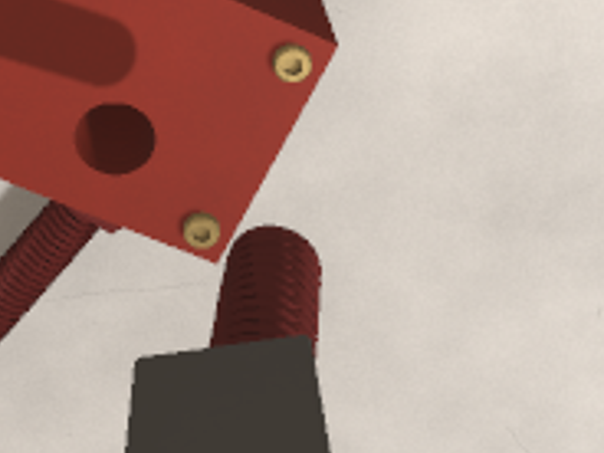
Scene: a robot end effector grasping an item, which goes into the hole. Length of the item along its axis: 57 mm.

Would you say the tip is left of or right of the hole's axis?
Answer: right
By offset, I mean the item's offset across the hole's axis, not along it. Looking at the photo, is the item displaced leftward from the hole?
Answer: No
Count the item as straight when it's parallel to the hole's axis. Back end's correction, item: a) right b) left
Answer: a
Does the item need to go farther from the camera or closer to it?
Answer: Farther from the camera, by 4 mm.
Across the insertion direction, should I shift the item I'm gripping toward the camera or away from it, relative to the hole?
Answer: I should shift it away from the camera.
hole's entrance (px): (114, 139)
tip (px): (273, 263)
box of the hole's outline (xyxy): [74, 102, 155, 175]
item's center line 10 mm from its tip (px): (266, 319)
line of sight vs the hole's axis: 30°
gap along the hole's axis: 37 mm
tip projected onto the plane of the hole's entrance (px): (254, 116)
